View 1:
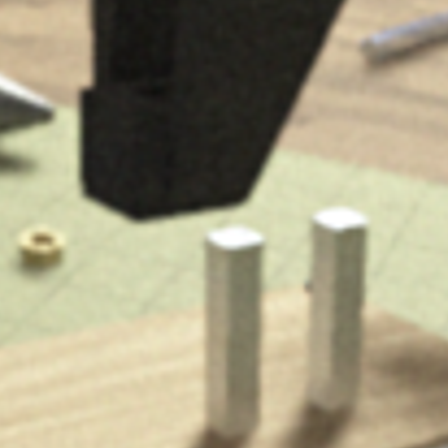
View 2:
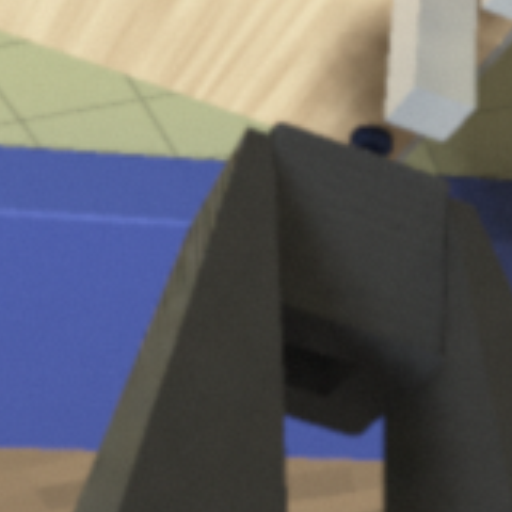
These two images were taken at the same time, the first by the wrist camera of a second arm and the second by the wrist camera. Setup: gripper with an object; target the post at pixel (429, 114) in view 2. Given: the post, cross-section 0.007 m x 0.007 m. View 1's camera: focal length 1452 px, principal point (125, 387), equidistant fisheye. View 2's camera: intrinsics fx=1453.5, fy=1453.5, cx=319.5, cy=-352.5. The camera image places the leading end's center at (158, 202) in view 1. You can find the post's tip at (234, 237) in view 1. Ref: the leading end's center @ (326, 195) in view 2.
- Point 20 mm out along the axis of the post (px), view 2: (421, 298)

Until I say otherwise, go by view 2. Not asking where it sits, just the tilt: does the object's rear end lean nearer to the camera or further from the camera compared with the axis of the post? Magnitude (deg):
0 degrees

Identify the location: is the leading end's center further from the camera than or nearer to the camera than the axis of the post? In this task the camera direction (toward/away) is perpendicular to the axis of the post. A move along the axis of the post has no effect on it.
Further

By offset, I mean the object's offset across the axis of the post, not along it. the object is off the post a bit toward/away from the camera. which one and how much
away, 7.0 mm
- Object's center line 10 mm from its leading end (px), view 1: (158, 142)
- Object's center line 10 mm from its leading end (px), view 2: (316, 286)
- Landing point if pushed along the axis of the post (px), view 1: (159, 237)
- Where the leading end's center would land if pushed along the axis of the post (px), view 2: (331, 144)

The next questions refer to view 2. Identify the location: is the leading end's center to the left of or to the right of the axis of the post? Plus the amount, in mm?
Left, 10.1 mm

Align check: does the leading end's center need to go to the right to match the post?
Yes
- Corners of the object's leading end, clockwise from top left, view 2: (277, 117), (452, 179), (370, 265), (206, 210)
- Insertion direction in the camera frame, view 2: [0.10, -0.61, 0.79]
